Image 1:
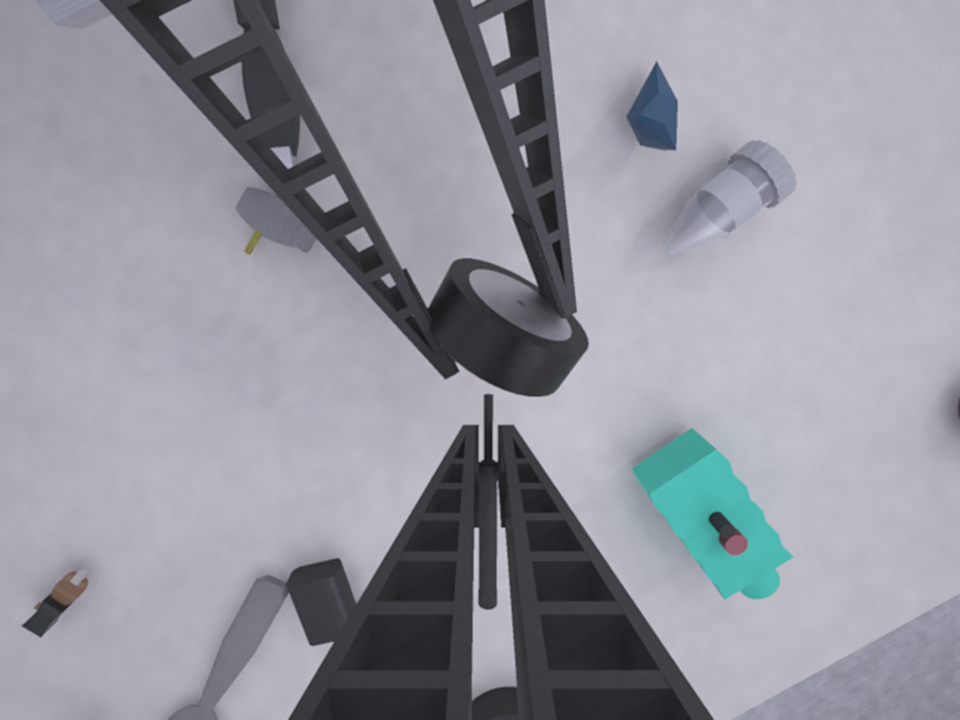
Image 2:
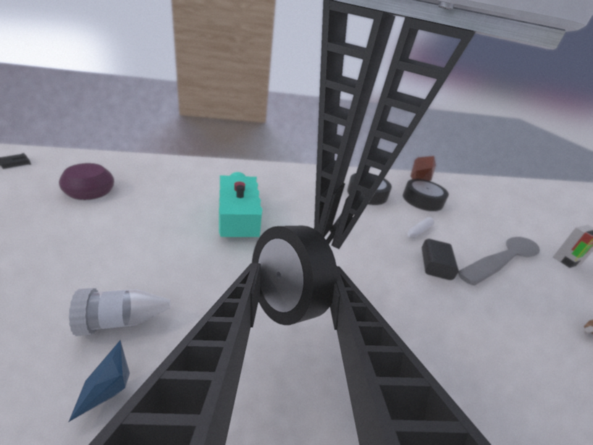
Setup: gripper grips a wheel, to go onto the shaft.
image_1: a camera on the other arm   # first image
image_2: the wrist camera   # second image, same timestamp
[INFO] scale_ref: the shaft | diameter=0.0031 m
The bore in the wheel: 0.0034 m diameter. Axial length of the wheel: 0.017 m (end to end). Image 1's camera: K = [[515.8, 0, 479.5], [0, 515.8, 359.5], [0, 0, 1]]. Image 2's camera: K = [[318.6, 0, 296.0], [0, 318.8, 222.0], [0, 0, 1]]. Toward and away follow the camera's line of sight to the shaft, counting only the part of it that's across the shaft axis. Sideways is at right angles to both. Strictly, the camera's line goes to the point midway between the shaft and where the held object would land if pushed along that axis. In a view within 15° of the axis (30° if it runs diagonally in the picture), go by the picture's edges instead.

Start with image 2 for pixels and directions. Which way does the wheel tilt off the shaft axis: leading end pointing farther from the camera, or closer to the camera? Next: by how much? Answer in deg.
13 degrees farther

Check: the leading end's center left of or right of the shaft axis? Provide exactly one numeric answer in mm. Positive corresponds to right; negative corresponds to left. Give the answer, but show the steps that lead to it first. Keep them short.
Leading end at (303, 271), shaft at (319, 254)
Gap along the axis ≈ 15.6 mm
Pushed straight on, it lands at (316, 253)
Its miss has a component of 2.9 px left
Scale that way ≈ 1.82 px/mm
Offset = 2.9 / 1.82 = 1.6 mm
Answer: -1.6

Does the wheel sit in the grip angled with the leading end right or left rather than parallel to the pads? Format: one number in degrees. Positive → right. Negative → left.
49

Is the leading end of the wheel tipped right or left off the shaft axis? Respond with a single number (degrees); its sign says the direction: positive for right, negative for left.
32
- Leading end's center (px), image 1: (494, 346)
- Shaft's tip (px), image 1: (488, 394)
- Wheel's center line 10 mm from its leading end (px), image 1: (510, 321)
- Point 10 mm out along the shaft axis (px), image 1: (488, 363)
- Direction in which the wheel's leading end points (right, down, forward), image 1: [-0.47, 0.76, 0.45]
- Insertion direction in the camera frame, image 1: [0.00, 0.98, 0.18]
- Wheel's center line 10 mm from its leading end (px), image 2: (289, 273)
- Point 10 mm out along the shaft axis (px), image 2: (311, 265)
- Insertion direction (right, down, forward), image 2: [0.45, -0.52, 0.72]
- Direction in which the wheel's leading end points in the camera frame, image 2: [0.75, -0.01, 0.66]
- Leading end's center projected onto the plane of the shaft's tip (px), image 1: (493, 394)
